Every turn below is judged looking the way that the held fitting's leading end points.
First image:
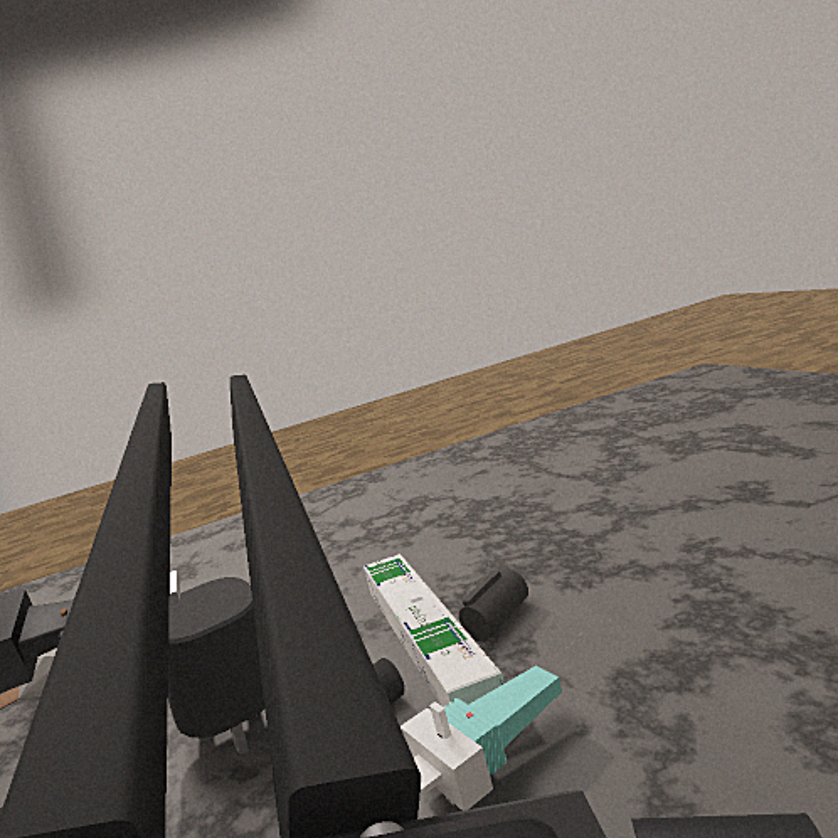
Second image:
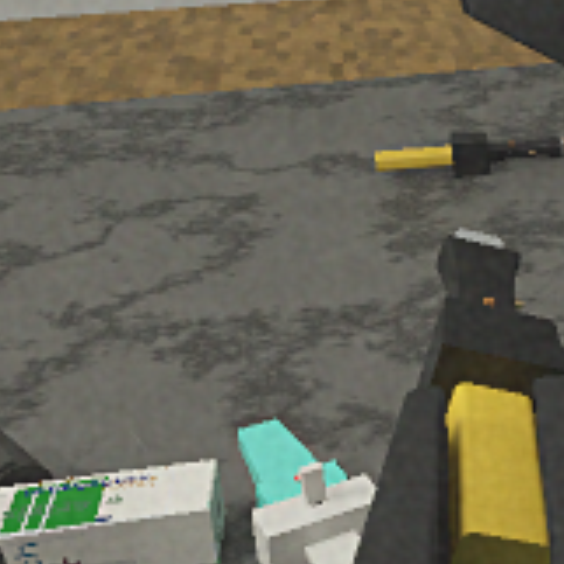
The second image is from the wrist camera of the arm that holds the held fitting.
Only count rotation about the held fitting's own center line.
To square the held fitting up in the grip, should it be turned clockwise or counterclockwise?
counterclockwise
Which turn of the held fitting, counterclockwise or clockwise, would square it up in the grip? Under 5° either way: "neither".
counterclockwise
